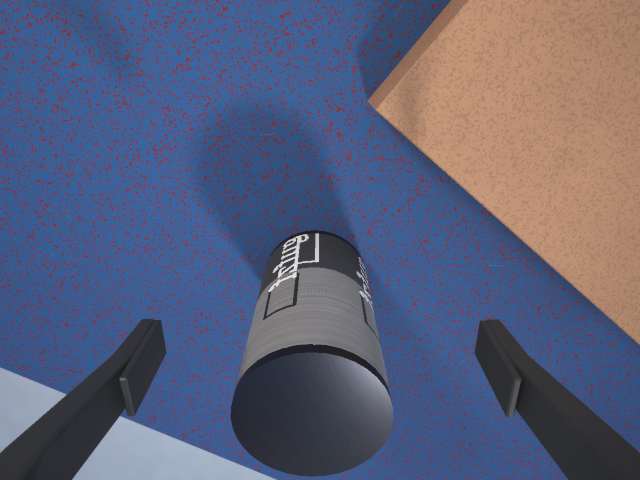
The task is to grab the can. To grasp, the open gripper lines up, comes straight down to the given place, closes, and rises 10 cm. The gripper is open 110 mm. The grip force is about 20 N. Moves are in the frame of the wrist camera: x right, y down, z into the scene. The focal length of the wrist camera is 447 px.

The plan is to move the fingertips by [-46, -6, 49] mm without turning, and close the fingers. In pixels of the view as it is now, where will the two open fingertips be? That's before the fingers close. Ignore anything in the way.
[102, 300] and [340, 300]

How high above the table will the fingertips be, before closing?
81 mm

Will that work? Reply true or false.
false
